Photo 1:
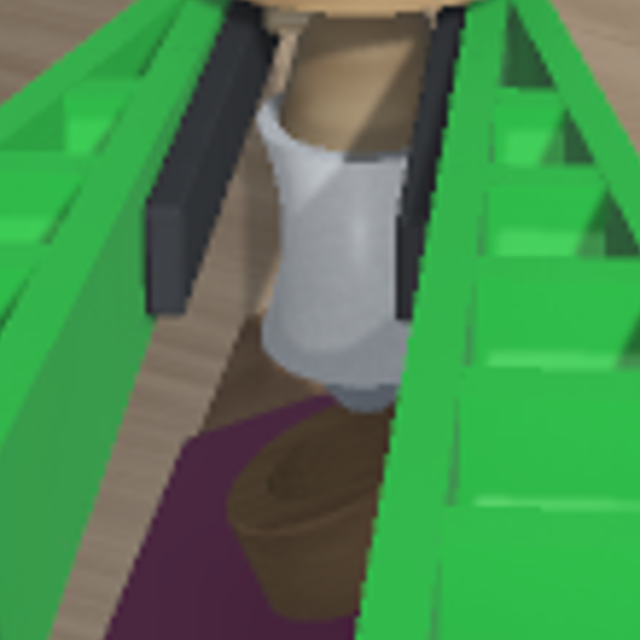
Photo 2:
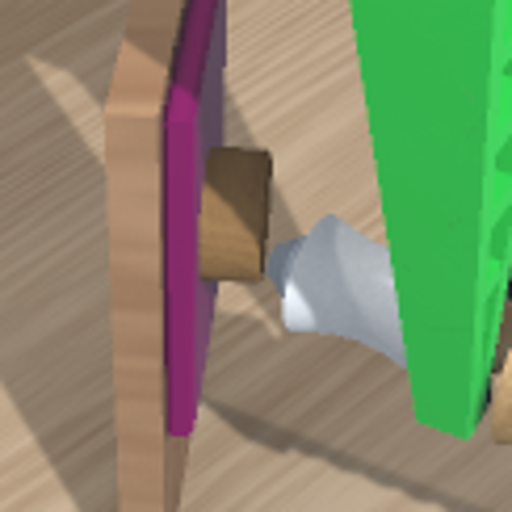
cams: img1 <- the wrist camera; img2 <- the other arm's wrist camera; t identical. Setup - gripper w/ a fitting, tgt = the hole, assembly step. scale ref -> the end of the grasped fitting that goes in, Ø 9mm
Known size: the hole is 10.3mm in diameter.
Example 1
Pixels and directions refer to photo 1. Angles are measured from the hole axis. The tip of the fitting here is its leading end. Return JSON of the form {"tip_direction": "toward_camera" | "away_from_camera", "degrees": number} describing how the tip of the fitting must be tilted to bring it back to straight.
{"tip_direction": "toward_camera", "degrees": 9}

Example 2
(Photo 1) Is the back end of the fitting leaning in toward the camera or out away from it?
toward

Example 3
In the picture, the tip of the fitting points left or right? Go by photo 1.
left

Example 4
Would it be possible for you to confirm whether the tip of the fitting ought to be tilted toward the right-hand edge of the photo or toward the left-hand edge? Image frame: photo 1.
It ought to be tilted toward the right-hand edge.

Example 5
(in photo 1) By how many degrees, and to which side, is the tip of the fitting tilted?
22° to the left

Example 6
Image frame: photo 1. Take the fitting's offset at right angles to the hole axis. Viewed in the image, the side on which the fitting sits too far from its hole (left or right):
Right

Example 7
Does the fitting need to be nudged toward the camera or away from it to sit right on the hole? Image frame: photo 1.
Toward it
